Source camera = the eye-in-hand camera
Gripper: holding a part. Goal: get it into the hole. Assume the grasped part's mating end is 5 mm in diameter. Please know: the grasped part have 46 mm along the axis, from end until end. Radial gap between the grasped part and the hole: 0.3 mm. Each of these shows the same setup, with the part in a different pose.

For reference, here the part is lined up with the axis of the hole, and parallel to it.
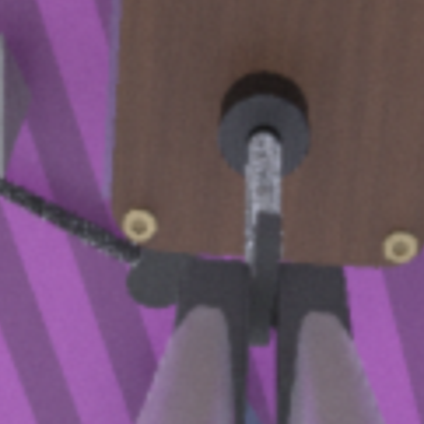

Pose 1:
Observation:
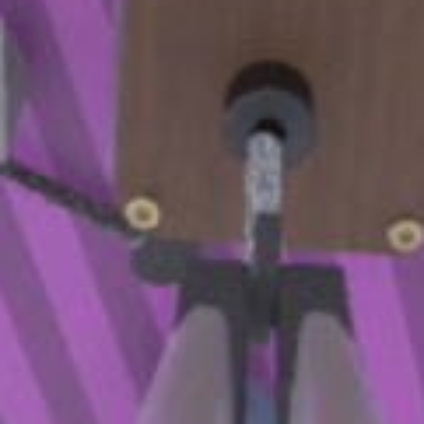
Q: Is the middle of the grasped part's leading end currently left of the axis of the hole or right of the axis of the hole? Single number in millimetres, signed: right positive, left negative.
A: -0.8

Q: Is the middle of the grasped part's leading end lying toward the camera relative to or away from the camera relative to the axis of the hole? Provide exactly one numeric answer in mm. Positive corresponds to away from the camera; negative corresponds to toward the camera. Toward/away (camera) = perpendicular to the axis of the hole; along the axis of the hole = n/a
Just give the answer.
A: +2.1

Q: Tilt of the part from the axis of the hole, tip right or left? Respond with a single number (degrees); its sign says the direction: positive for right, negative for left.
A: 0
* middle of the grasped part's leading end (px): [264, 147]
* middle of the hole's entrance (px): [269, 133]
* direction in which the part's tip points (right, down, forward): [0.01, -0.33, 0.94]

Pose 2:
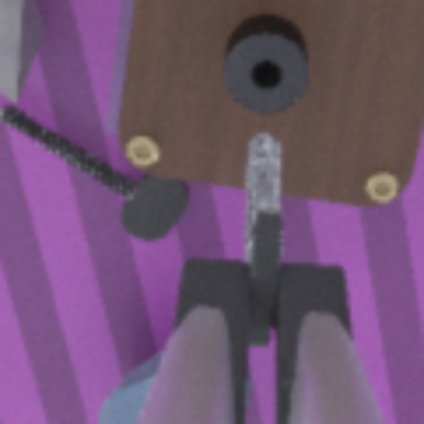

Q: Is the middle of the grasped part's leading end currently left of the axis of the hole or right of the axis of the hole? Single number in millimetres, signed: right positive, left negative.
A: -0.3

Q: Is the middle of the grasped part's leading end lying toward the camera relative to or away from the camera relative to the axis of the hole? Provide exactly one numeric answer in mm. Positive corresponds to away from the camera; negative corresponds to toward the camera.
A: +4.2

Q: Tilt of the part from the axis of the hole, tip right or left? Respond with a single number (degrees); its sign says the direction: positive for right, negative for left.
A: 0
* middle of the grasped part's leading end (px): [264, 147]
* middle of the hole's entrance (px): [266, 75]
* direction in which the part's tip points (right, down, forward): [0.01, -0.33, 0.94]

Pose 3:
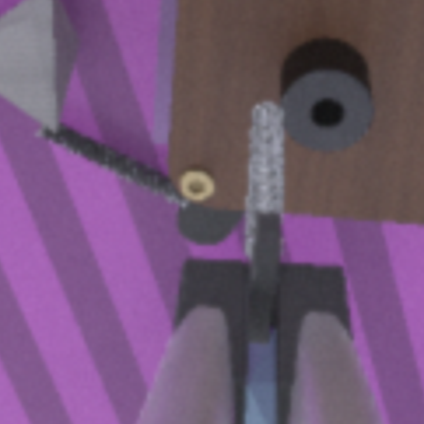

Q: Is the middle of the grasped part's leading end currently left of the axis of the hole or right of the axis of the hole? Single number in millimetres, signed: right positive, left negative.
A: -9.4

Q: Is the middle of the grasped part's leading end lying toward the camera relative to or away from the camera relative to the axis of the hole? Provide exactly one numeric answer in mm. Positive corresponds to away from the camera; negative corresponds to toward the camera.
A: -1.2

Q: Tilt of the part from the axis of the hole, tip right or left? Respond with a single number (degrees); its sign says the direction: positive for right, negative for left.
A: 0
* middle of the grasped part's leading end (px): [267, 115]
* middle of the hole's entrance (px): [327, 113]
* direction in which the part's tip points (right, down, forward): [0.03, -0.46, 0.89]

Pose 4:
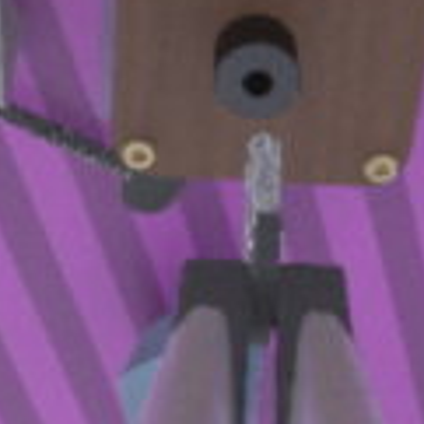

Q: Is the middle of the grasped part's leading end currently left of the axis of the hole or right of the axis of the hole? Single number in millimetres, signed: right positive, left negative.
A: +0.2

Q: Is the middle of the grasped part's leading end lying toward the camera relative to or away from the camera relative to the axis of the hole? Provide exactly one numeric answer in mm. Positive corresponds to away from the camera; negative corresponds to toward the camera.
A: +1.5

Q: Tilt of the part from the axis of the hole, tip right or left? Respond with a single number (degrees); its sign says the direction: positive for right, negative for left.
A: +2
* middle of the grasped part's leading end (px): [264, 147]
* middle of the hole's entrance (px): [258, 83]
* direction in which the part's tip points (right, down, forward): [0.01, -0.33, 0.94]

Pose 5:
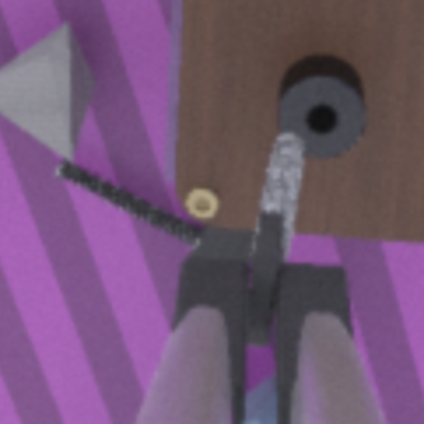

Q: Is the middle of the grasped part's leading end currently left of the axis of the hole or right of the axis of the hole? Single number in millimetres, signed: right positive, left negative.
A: -5.3

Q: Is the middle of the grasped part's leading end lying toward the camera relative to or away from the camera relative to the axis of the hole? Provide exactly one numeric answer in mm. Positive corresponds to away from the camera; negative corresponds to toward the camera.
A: -0.2

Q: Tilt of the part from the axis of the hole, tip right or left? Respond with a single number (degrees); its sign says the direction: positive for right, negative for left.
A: +4
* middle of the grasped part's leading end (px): [289, 147]
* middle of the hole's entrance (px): [322, 119]
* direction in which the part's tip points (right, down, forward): [0.11, -0.33, 0.94]
